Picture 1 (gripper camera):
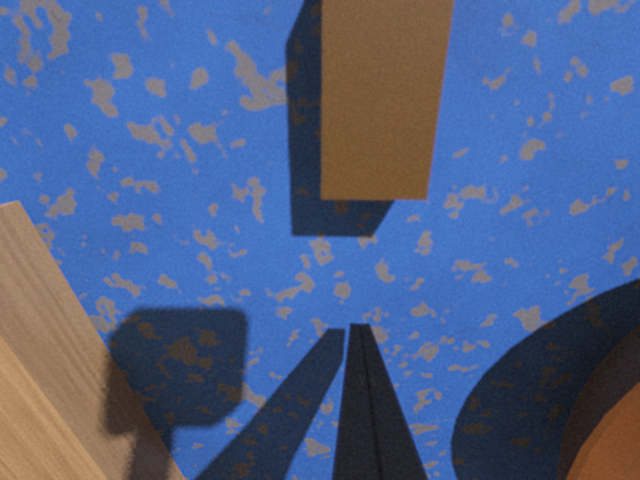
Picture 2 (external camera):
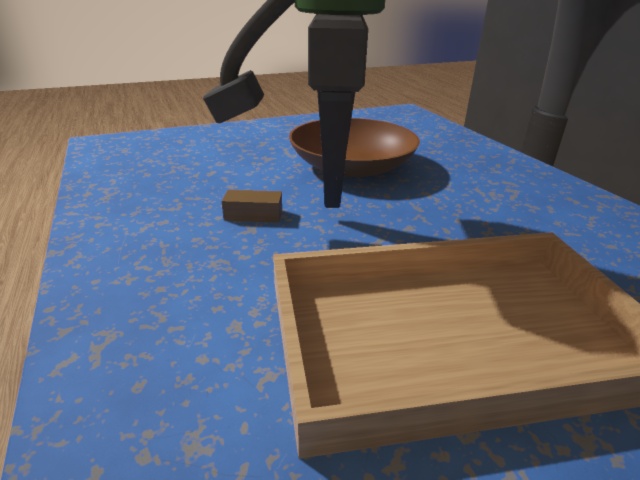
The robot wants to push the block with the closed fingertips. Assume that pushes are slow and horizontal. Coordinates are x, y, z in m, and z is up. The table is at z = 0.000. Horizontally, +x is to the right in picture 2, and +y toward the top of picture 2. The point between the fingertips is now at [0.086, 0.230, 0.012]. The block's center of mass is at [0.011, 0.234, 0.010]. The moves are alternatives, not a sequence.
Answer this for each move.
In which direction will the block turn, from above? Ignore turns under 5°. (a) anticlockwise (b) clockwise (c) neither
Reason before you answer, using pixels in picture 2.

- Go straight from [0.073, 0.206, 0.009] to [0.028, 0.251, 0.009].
Center of mass: [253, 205]
Path: [317, 222] to [272, 198]
Looking along the push, its line passes 0.024 m right of the center of mass.
Pushing on the right turns it counterclockwise.
Answer: a

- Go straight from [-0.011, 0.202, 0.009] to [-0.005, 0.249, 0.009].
Center of mass: [253, 205]
Path: [223, 223] to [237, 199]
Looking along the push, its line passes 0.018 m left of the center of mass.
Pushing on the left turns it clockwise.
Answer: b
